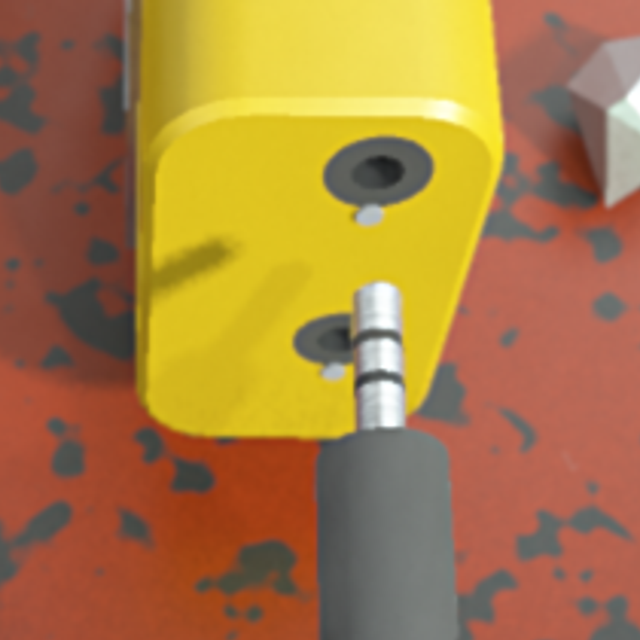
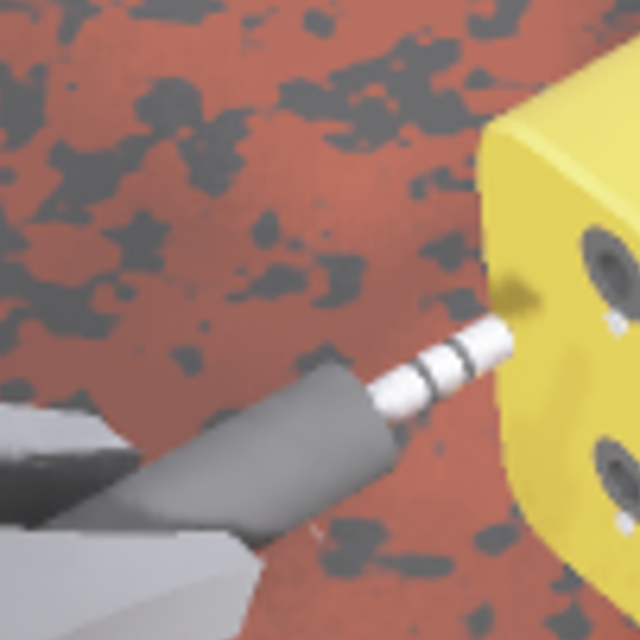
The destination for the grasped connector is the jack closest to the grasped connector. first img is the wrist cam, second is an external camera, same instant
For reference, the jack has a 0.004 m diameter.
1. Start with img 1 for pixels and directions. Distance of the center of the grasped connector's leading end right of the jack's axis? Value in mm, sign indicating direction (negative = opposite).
-1

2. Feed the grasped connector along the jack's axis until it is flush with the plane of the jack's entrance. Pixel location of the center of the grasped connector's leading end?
[368, 171]

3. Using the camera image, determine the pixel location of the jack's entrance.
[378, 172]

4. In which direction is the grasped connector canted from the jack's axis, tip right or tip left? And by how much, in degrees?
1° right

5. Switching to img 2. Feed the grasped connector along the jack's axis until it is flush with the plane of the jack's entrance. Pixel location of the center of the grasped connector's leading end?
[609, 269]

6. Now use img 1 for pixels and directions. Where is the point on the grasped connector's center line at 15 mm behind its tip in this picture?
[382, 473]

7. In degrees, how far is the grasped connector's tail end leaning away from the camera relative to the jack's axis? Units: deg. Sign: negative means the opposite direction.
-1

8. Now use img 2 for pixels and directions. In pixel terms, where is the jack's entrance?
[616, 275]

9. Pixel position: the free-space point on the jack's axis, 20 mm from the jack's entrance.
[416, 398]

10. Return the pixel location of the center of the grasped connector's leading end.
[504, 333]

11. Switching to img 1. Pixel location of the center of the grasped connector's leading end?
[375, 292]

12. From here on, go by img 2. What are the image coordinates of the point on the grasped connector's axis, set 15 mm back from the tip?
[347, 424]

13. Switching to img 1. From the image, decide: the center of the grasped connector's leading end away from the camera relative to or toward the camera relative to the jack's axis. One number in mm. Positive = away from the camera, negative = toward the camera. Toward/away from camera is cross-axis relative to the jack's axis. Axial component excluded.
0

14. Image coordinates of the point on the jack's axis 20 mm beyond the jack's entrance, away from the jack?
[392, 404]

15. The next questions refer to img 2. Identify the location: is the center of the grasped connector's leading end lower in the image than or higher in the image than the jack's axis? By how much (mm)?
1 mm higher

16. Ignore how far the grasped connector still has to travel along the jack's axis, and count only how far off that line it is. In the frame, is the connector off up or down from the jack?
up
